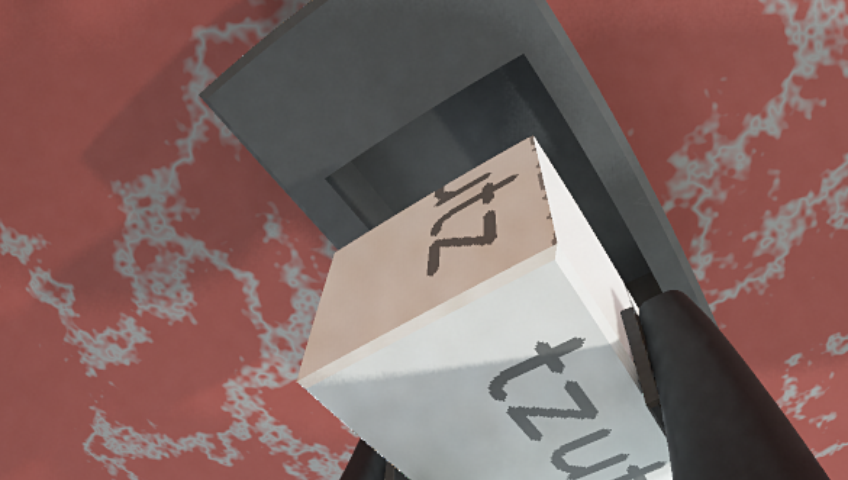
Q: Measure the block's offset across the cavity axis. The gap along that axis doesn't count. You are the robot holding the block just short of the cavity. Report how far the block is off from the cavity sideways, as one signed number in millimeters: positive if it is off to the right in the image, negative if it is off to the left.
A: +0.7 mm
